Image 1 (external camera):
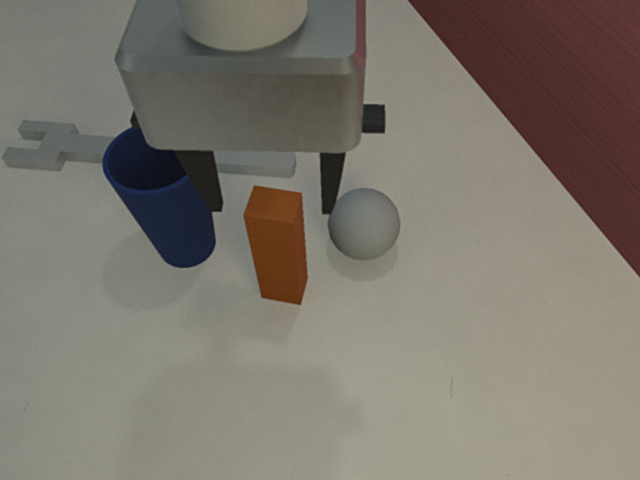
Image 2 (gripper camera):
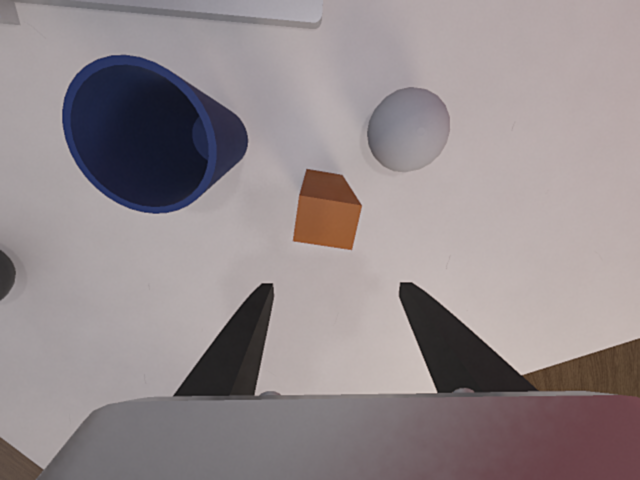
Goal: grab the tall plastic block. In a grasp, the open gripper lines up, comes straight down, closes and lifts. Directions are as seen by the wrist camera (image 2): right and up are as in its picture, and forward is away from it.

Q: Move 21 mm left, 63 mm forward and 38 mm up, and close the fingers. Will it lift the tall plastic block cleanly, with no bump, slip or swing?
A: No
